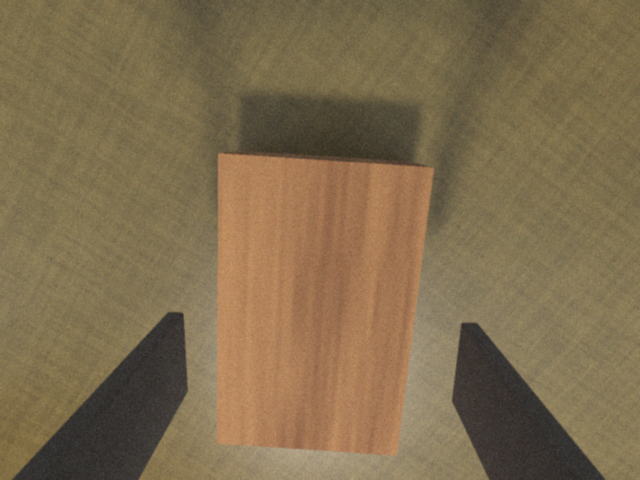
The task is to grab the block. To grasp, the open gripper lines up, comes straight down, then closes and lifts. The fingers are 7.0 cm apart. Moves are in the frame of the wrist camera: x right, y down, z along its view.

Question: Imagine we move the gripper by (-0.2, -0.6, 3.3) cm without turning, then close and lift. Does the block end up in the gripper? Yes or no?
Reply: Yes

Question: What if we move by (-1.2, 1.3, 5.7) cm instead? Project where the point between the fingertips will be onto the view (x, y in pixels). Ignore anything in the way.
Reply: (289, 347)

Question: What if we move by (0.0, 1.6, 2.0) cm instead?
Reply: (320, 390)

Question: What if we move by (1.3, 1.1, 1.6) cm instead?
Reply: (363, 376)

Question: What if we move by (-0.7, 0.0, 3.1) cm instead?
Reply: (299, 330)

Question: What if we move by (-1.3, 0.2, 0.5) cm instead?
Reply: (273, 356)

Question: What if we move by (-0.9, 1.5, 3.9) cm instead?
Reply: (294, 367)
